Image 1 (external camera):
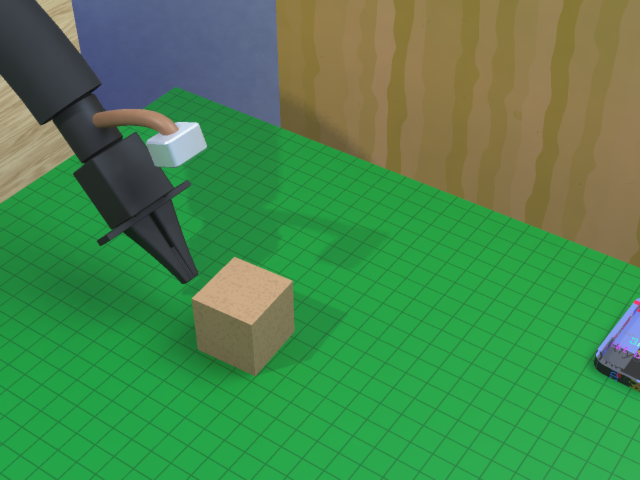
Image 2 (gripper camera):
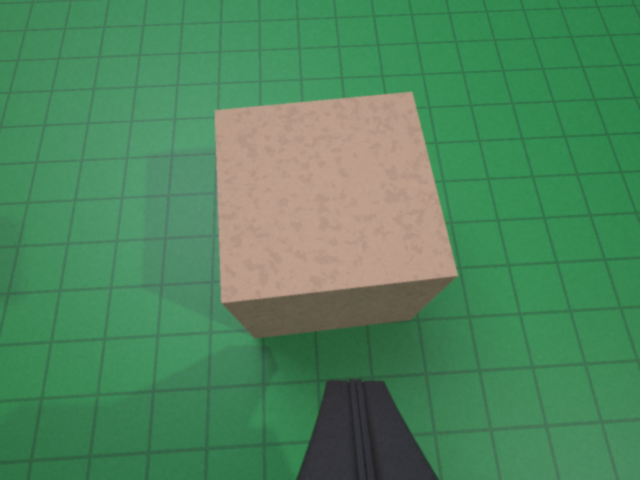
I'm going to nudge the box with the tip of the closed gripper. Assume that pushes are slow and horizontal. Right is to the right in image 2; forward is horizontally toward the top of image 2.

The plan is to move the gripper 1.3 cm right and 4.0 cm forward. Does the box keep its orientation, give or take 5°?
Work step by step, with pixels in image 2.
The push goes from (354, 391) to (392, 252).
In image 2, it goes mostly up.
The center of mass is at (325, 228). Projected to the push's height, it's at (325, 207).
The push's line passes right of the center of mass.
Pushing up, right of the center of mass, turns it counterclockwise.
Answer: No.

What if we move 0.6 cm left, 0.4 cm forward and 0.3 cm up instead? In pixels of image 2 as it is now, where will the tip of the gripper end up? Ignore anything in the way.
(334, 373)

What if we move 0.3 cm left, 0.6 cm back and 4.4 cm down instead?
(335, 412)

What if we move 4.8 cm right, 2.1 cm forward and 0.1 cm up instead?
(521, 312)
